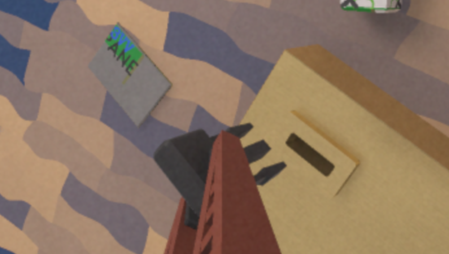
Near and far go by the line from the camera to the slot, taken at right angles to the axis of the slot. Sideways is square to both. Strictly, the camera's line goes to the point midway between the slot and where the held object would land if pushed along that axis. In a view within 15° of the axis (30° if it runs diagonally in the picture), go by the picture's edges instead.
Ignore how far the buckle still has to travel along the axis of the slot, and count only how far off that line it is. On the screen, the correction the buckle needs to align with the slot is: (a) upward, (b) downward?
(b) downward

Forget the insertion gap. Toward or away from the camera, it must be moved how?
Away from the camera

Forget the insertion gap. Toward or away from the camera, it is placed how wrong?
Too much toward the camera

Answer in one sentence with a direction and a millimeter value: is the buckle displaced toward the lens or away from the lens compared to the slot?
It is displaced 11 mm toward the lens.

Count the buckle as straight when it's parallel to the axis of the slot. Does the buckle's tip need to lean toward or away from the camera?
It needs to lean away from the camera.

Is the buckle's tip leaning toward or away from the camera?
It's leaning toward the camera.

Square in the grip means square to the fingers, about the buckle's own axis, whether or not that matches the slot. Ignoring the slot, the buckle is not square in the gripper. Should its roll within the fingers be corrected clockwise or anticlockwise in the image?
Anticlockwise

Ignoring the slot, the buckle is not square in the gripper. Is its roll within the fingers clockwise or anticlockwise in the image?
Clockwise

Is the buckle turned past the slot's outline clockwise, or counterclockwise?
clockwise

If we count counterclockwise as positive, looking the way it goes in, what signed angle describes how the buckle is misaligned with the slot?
-11°
